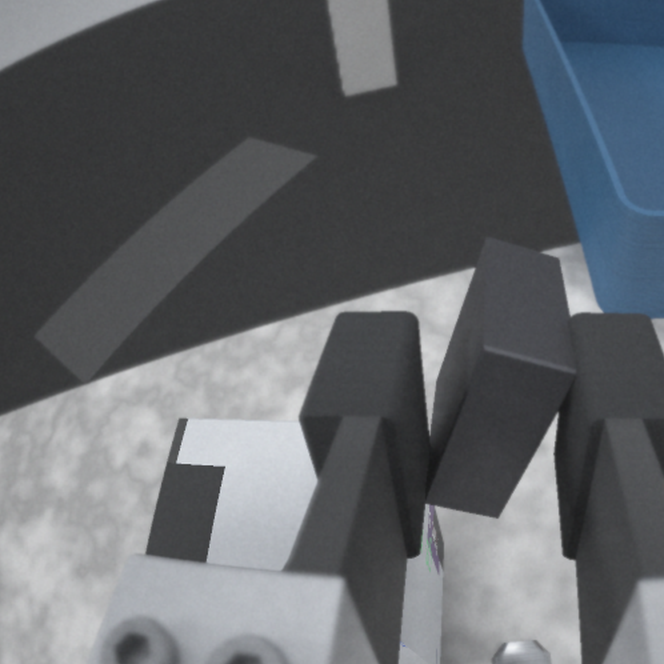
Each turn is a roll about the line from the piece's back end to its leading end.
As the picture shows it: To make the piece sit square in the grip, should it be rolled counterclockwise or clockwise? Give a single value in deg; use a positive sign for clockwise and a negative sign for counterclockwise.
-18
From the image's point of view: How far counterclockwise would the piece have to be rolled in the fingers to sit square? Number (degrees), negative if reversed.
18
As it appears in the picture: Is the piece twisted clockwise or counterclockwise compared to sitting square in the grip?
Clockwise
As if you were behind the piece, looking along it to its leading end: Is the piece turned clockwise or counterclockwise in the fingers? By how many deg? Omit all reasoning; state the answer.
Clockwise, 18°
